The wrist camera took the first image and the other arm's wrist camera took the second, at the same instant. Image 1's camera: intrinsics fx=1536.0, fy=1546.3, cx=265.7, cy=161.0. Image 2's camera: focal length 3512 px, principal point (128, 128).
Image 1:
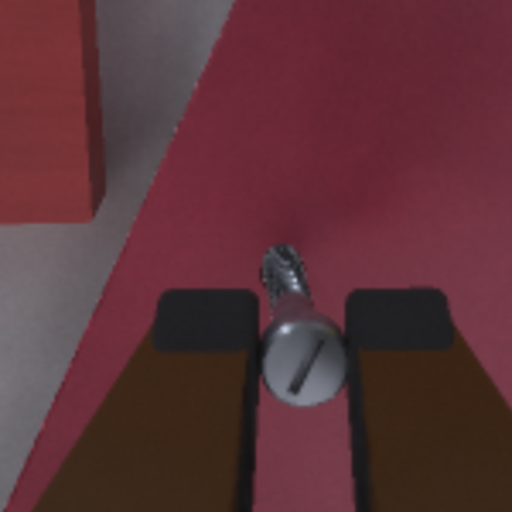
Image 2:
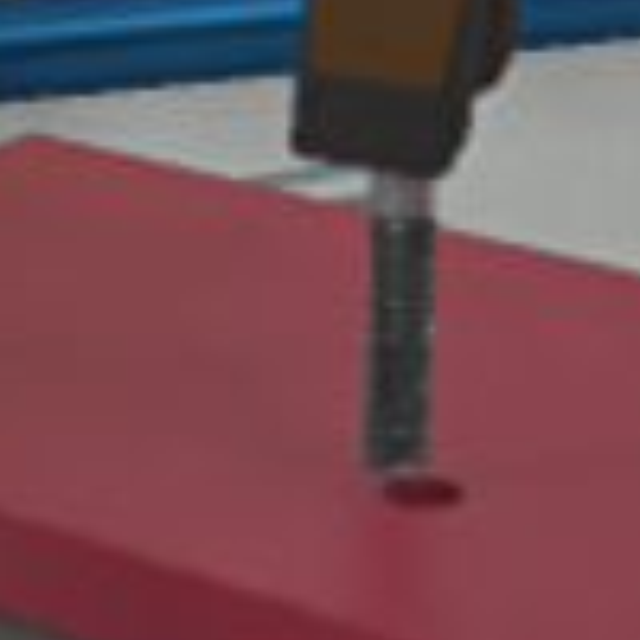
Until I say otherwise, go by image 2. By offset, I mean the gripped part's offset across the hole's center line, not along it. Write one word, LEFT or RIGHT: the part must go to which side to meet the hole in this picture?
RIGHT
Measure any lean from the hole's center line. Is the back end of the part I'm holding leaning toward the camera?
No.
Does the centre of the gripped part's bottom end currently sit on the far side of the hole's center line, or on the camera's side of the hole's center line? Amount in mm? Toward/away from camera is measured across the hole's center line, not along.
0.2 mm to the far side
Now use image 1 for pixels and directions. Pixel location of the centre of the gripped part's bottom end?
(281, 262)
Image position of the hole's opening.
(282, 274)
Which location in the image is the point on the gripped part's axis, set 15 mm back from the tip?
(293, 313)
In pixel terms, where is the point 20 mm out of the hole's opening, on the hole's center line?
(280, 342)
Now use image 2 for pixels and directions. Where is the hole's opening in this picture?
(422, 493)
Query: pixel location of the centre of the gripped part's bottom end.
(392, 465)
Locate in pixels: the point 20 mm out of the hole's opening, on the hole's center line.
(427, 149)
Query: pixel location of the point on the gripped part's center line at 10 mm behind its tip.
(399, 291)
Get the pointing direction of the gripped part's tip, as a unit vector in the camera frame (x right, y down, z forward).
[-0.02, 0.98, 0.21]
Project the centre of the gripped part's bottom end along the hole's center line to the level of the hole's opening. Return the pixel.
(392, 491)
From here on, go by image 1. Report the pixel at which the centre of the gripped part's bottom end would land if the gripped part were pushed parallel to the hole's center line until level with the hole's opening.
(281, 257)
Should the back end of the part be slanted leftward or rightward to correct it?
It should be slanted leftward.
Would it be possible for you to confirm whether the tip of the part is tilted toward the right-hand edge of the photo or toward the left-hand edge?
It is tilted toward the left-hand edge.
